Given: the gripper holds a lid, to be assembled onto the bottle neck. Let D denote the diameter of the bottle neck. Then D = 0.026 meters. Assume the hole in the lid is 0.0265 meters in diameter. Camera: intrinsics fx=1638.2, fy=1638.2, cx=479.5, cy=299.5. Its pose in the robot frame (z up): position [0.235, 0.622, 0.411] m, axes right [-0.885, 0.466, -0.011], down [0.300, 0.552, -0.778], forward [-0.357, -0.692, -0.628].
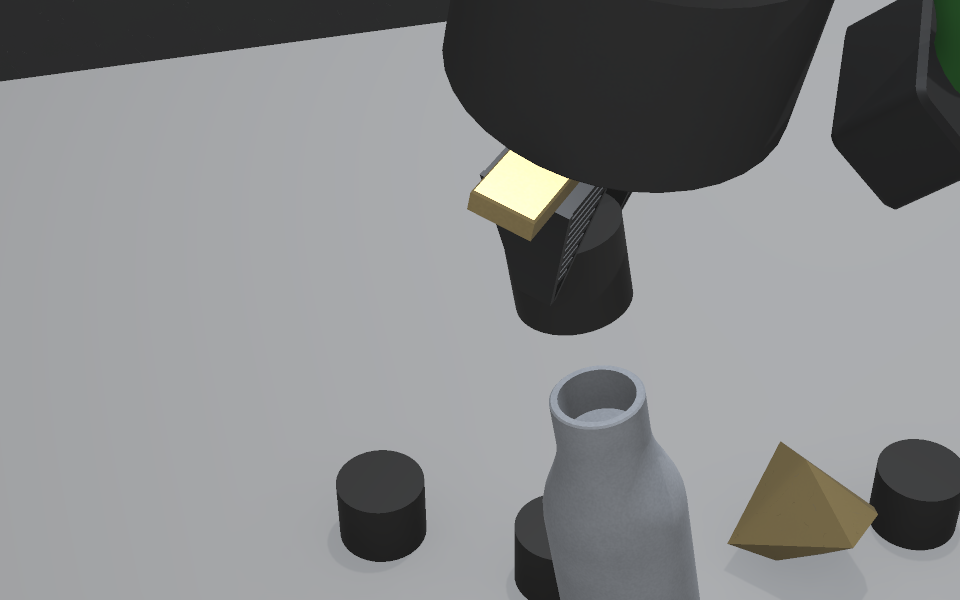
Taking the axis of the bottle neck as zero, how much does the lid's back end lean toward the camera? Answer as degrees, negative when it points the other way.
0
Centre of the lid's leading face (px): (574, 299)
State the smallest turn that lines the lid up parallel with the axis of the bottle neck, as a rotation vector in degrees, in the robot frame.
[0, 0, 0]
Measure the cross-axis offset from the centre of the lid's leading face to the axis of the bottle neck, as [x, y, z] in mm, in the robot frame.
[0.9, 5.8, 0.5]
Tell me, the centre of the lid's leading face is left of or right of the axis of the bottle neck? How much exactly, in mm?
Left, 1.7 mm
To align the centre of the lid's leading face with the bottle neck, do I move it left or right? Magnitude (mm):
Right, 1.7 mm
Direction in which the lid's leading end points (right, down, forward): [0.17, 0.79, 0.59]
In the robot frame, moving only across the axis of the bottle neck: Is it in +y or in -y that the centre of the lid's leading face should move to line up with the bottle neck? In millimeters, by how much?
+y, 5.8 mm
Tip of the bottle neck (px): (596, 395)
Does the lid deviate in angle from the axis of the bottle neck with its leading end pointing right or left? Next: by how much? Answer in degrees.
0 degrees
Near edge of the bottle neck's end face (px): (601, 425)
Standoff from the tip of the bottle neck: 28.6 mm
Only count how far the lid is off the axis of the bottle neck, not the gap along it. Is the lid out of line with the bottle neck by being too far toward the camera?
No
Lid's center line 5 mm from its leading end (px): (571, 283)
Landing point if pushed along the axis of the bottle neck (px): (588, 382)
